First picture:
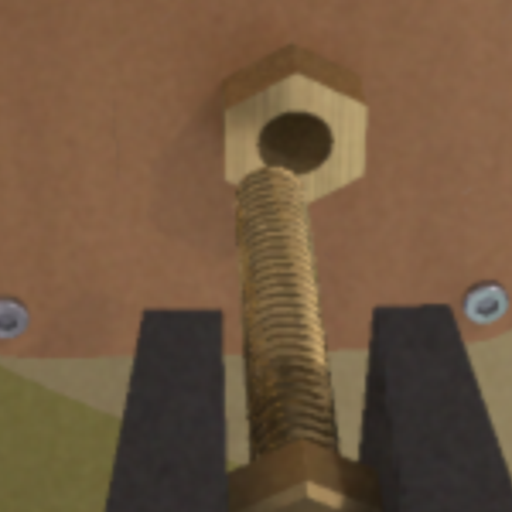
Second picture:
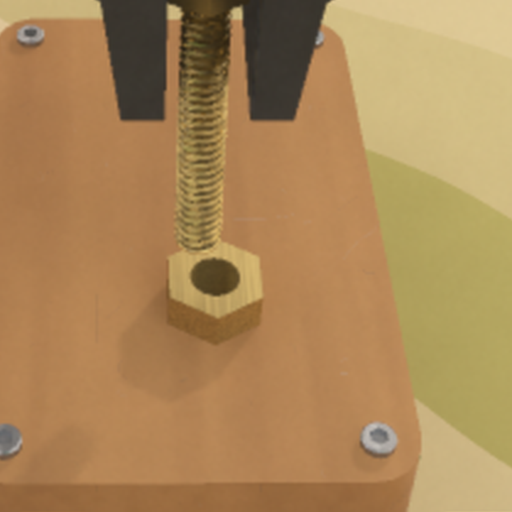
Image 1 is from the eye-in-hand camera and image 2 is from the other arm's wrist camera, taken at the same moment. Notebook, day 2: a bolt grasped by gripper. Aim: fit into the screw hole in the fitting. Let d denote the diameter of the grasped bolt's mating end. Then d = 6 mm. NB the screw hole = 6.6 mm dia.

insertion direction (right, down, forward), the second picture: [-0.03, 0.79, 0.61]
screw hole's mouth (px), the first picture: [295, 143]
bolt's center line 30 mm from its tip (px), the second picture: [204, 50]
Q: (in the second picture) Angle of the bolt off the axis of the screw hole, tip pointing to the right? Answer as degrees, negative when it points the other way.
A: 1.2
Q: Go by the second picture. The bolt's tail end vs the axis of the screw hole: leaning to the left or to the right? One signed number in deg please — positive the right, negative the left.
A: -1.2
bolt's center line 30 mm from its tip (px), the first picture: [291, 421]
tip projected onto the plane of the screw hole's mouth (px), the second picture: [195, 278]
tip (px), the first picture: [270, 195]
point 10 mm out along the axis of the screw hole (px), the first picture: [305, 208]
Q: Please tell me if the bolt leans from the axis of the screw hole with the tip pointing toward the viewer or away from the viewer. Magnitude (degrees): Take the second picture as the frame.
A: toward, 2.9°
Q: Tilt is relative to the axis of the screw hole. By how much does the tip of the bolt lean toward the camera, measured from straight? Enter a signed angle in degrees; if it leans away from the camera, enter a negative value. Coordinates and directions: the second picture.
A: 2.9°
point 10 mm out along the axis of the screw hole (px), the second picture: [219, 223]
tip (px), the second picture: [197, 239]
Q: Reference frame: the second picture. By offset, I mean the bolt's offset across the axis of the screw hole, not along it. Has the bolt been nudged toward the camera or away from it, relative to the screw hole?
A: Toward it
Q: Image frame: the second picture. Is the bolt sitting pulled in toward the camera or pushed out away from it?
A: Pulled in toward the camera, 1 mm.
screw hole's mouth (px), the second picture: [215, 276]
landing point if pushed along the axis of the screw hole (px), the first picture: [264, 148]
